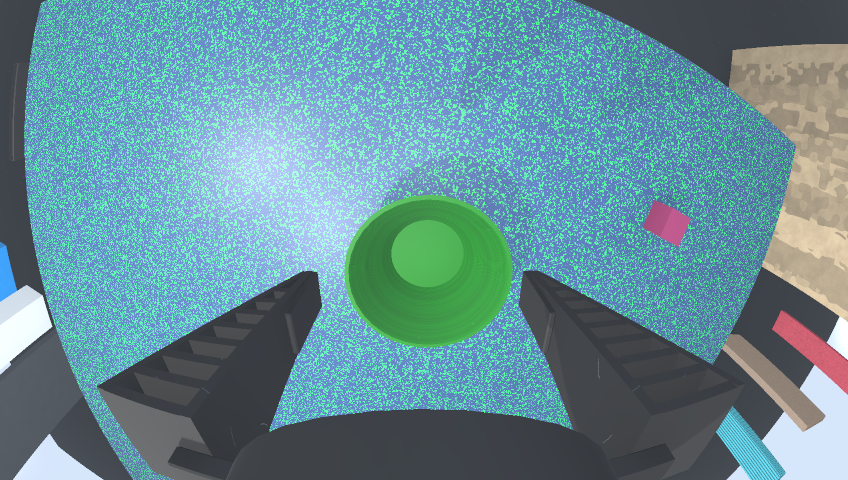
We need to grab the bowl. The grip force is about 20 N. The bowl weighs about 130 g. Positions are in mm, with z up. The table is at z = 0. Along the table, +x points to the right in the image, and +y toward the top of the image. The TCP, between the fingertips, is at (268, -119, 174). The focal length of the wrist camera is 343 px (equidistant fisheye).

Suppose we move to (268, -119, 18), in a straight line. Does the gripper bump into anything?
Yes.

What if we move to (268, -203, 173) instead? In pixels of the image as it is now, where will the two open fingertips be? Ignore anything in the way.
(344, 418) and (497, 417)

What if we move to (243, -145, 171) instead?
(280, 331) and (458, 335)

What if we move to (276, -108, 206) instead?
(312, 303) and (568, 300)

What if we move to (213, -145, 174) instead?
(225, 330) and (392, 340)

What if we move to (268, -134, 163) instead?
(330, 305) and (510, 305)

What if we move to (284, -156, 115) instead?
(376, 297) and (513, 295)

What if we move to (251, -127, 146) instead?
(303, 276) and (469, 277)
